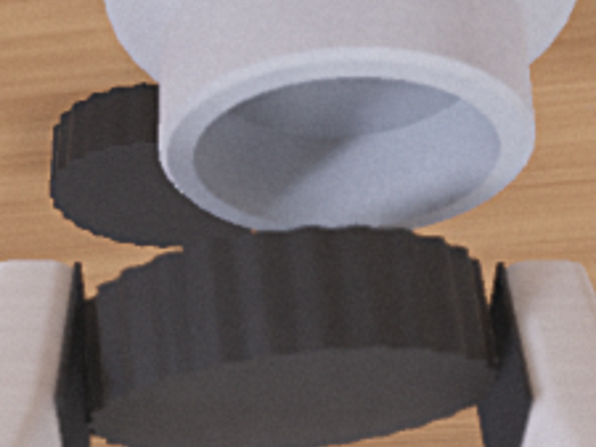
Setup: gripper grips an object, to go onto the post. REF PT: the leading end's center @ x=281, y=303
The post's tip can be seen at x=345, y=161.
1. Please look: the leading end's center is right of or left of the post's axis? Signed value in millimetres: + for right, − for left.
-7.8

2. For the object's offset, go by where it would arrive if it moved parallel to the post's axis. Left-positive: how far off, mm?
7.8 mm

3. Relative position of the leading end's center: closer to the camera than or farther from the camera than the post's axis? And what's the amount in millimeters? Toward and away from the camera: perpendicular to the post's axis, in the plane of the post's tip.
farther, 10.0 mm

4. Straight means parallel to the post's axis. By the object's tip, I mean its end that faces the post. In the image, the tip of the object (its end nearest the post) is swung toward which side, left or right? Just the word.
left

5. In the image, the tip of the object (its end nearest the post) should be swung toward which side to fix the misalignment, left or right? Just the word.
right

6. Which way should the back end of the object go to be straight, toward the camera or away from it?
Toward the camera, by 4°.

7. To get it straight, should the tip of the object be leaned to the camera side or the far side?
Lean it 4° to the far side.

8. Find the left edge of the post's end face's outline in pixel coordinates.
x=168, y=166

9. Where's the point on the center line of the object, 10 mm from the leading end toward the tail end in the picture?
x=291, y=384

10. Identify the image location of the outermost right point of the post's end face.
x=525, y=155

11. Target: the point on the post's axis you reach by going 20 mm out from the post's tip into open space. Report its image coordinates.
x=350, y=322

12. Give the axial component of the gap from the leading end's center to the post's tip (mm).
13.3 mm

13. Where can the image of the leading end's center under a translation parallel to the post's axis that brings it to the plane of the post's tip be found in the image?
x=280, y=203
